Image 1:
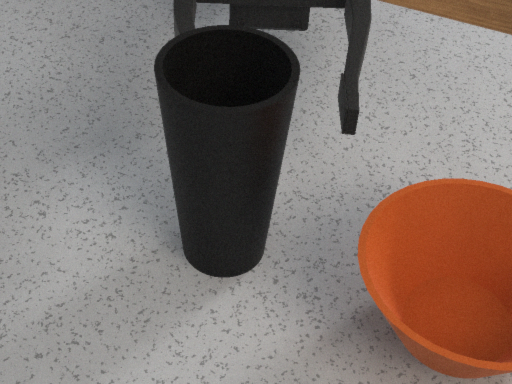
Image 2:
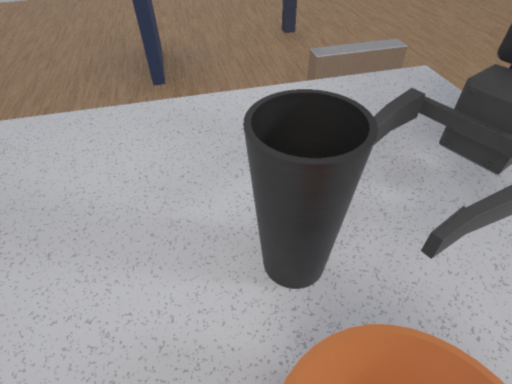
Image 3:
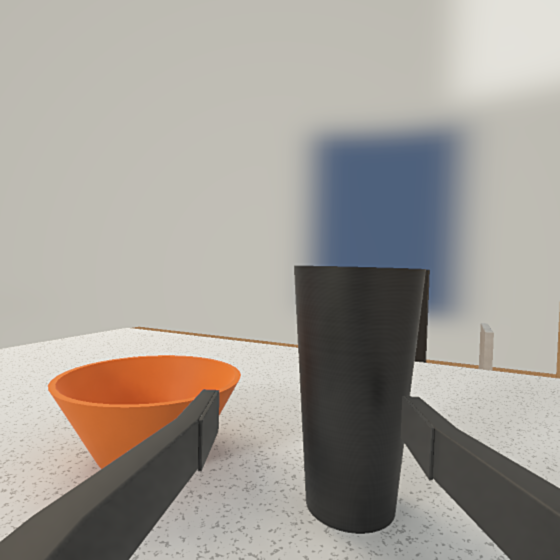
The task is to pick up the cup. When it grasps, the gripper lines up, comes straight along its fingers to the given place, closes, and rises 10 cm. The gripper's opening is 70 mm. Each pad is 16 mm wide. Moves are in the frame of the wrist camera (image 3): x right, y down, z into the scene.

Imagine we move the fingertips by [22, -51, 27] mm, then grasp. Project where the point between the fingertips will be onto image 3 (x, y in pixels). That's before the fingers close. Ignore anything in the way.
[353, 280]

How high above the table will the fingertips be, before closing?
107 mm

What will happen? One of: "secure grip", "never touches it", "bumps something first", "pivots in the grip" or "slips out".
secure grip

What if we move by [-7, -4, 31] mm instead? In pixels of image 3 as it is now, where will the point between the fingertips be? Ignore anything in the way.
[290, 383]

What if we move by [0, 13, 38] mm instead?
[303, 413]
